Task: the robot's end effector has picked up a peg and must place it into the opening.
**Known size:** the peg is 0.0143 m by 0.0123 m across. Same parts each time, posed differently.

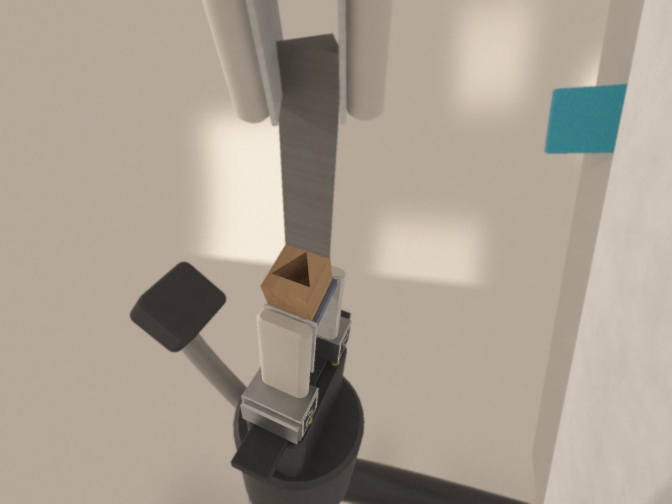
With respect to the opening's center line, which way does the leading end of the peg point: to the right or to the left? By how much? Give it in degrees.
Left, 7°
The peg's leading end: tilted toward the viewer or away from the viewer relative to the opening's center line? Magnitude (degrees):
Toward, 10°
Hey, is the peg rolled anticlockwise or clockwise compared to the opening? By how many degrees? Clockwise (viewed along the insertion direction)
0°
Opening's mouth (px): (295, 270)

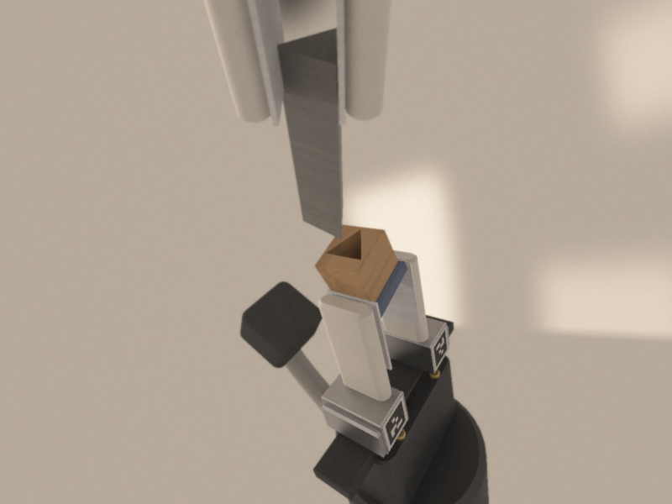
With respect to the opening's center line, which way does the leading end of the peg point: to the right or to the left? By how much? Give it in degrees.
Left, 15°
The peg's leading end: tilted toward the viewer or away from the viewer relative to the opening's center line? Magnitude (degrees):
Away, 18°
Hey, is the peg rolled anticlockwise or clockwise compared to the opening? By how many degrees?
Clockwise, 2°
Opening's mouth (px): (348, 247)

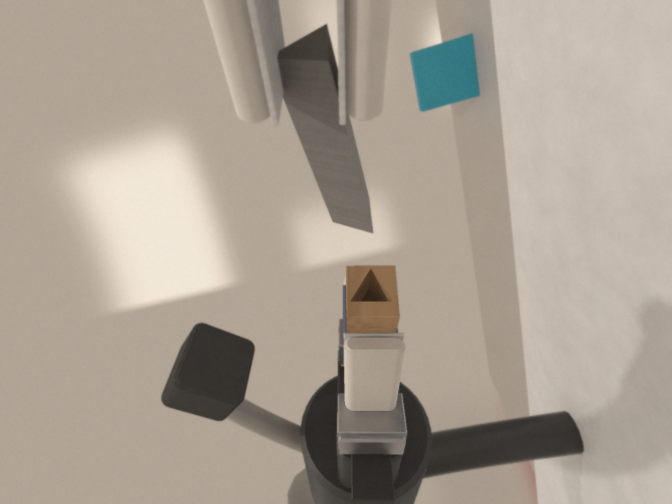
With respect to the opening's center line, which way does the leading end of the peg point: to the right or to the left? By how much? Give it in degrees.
Right, 12°
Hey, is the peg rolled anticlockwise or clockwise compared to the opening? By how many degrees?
Clockwise, 27°
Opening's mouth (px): (371, 289)

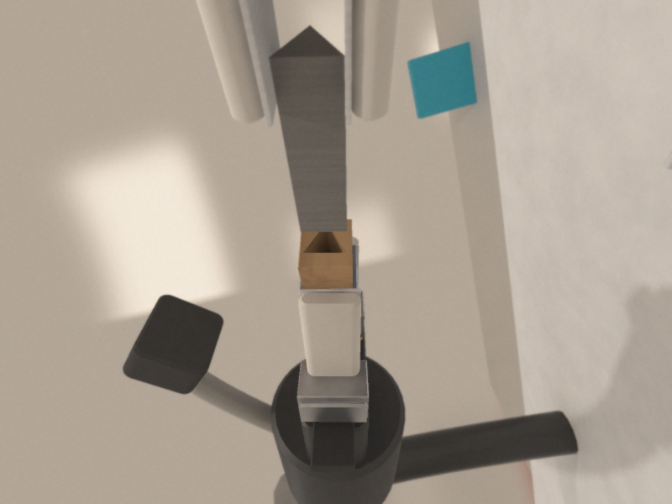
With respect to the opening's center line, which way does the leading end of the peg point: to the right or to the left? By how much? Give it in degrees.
0°
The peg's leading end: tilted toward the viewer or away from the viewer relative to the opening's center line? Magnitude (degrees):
0°
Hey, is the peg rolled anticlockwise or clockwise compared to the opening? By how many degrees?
0°
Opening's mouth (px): (326, 242)

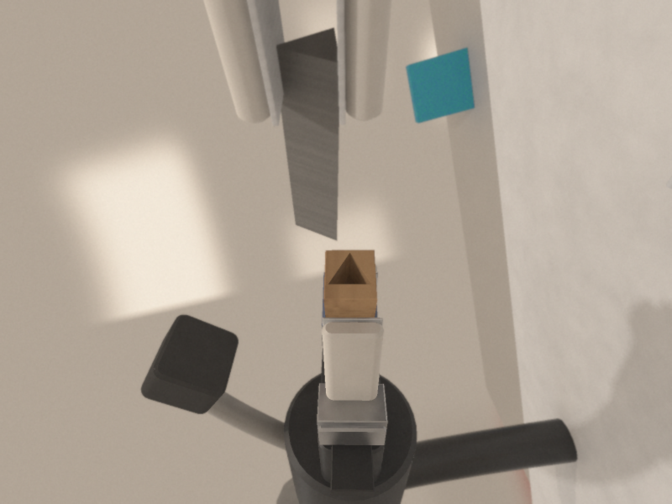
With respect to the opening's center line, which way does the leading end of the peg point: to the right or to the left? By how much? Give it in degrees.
Left, 2°
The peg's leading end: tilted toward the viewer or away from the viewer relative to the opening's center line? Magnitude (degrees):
Toward, 1°
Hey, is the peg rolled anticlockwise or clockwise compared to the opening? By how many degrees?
Clockwise, 25°
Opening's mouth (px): (350, 273)
